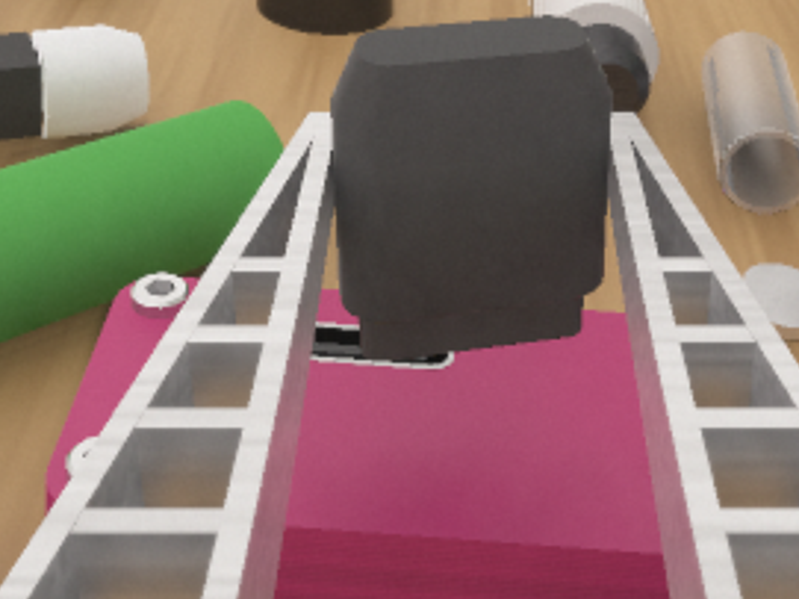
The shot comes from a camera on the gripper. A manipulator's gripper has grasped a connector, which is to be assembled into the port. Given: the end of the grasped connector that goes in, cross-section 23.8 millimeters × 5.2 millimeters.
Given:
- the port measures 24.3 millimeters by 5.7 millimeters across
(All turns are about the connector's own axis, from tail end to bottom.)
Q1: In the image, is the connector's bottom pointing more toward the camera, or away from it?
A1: away
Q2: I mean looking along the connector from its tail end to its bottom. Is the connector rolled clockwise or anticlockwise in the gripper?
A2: anticlockwise
